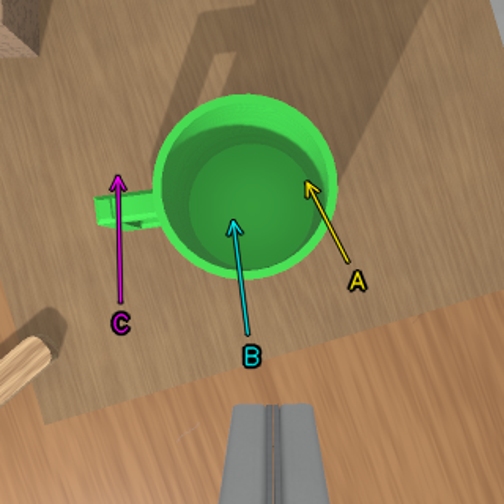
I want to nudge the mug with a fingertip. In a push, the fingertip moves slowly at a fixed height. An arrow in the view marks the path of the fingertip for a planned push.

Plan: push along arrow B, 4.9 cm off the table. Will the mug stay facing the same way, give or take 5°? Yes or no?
Yes
